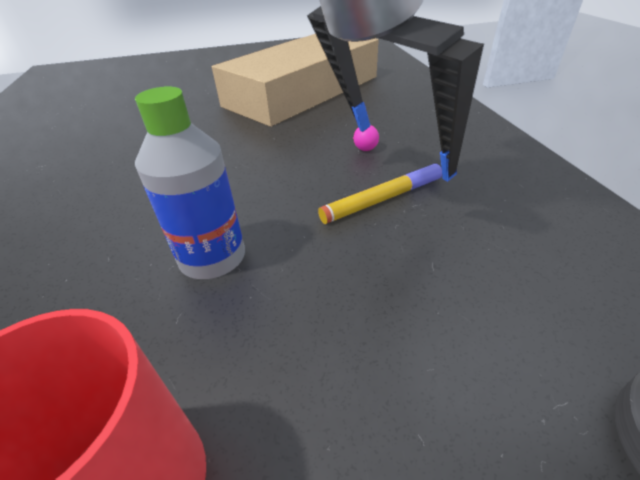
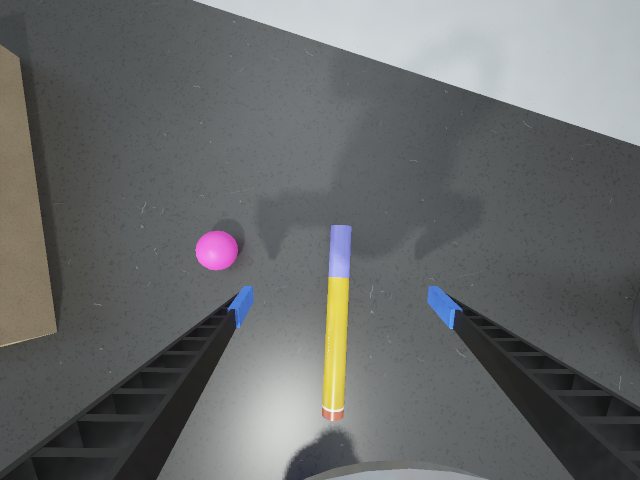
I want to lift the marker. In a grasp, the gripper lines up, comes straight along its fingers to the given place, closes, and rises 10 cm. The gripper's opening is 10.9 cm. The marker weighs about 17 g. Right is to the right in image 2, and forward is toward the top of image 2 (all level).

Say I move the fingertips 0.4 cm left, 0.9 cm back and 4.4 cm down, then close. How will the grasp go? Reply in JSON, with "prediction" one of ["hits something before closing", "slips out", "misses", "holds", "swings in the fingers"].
{"prediction": "holds"}

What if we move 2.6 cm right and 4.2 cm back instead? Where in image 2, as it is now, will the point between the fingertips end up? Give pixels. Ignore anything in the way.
(384, 364)

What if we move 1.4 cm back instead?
(340, 317)

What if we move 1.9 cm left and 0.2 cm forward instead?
(310, 291)

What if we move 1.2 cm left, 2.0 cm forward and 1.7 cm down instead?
(320, 262)
